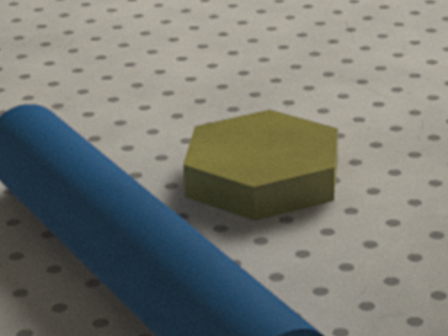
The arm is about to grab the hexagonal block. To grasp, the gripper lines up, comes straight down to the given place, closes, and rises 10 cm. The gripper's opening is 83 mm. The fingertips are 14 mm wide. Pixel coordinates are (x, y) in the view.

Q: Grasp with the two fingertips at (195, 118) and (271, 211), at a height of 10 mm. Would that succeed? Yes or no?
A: Yes
